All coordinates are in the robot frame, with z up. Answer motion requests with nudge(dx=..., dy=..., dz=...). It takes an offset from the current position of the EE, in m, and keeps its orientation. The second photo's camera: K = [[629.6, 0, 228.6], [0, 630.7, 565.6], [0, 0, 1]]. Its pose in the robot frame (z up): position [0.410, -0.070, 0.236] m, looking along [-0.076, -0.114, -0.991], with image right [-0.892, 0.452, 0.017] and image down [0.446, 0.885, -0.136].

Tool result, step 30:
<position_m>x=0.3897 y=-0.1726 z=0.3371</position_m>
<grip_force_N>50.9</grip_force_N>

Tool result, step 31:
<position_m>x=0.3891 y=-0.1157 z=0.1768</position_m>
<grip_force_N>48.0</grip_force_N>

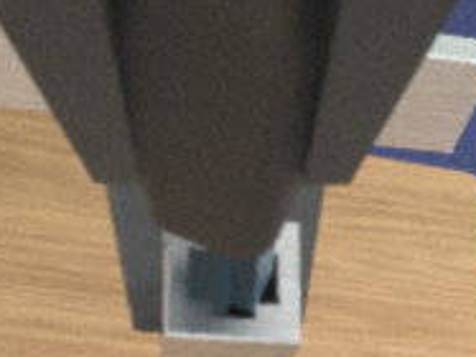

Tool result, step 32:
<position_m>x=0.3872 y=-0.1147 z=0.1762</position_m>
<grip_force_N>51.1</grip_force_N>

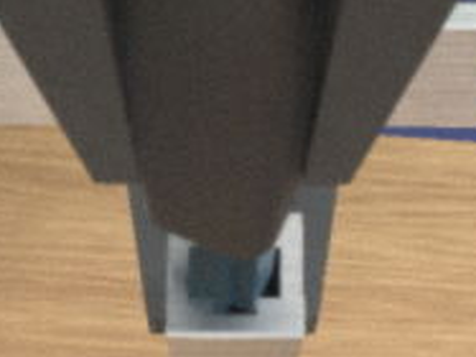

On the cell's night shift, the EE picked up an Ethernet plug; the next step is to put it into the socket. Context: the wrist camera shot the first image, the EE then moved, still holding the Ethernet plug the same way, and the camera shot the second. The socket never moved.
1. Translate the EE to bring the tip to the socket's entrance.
nudge(dx=-0.0018, dy=0.0002, dz=-0.0001)
